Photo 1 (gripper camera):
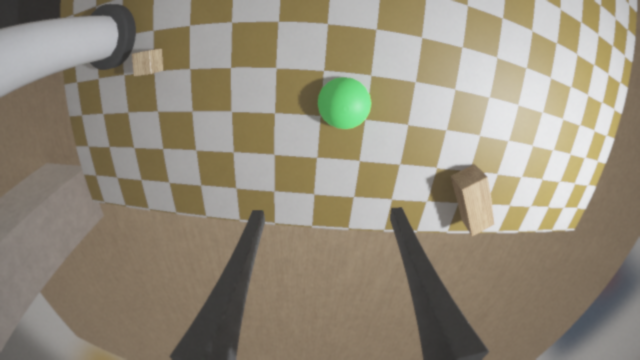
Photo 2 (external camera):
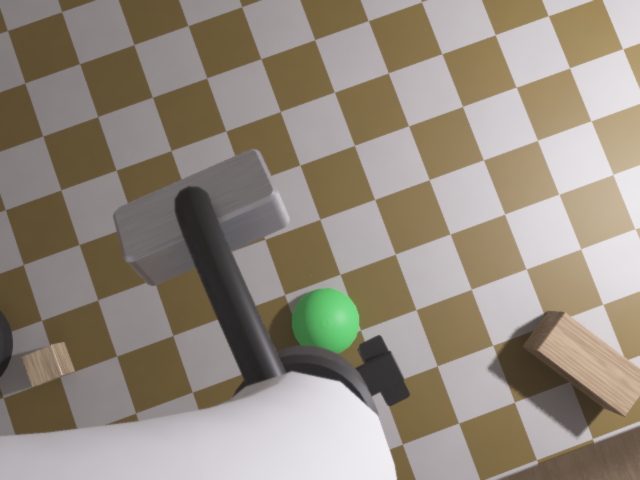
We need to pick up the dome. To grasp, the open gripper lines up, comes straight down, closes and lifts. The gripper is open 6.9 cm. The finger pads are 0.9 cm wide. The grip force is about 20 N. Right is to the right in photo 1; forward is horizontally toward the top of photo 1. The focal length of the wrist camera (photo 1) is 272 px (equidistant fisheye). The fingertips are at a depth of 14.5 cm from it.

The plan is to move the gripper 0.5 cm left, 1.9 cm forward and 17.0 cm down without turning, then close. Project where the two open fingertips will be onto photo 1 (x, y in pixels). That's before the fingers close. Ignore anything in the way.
[289, 107] and [352, 105]

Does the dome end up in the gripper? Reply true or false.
false

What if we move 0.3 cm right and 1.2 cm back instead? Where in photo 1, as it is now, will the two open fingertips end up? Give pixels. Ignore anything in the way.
[271, 233] and [392, 230]

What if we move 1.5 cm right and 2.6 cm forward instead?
[288, 173] and [424, 170]
